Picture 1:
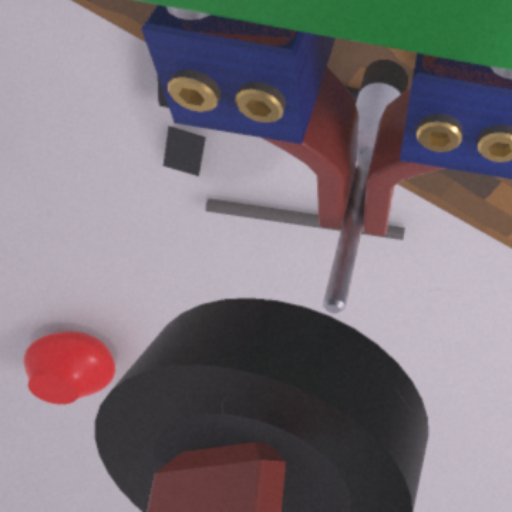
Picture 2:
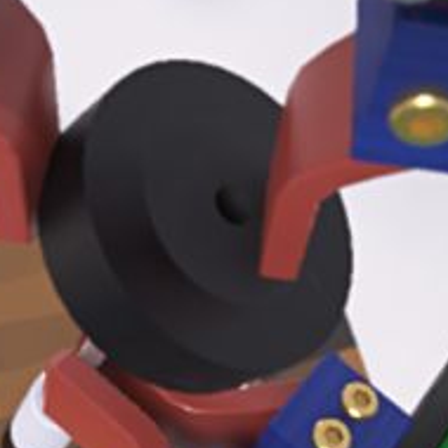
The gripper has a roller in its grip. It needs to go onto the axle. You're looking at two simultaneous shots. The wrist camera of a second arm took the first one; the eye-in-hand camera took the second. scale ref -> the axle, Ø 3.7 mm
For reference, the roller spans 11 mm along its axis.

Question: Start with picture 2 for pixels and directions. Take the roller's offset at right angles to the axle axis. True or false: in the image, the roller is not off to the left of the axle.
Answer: True
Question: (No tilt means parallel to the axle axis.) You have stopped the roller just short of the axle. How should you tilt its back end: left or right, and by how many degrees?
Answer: Left, 16°
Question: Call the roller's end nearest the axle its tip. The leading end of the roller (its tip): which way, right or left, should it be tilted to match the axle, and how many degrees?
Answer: Right, 16°
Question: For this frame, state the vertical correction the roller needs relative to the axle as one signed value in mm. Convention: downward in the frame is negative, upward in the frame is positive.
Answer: -2.1 mm
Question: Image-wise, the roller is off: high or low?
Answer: High
